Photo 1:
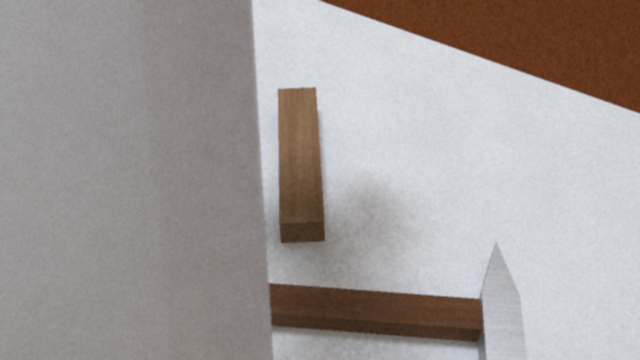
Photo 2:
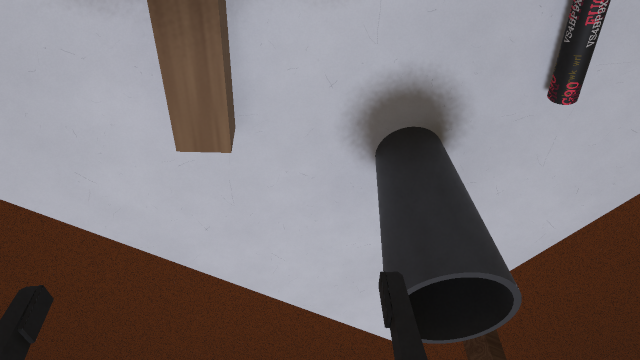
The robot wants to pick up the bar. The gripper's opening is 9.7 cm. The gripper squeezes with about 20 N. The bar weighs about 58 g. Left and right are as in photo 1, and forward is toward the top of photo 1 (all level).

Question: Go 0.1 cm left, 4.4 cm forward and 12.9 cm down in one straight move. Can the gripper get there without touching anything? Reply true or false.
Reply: true
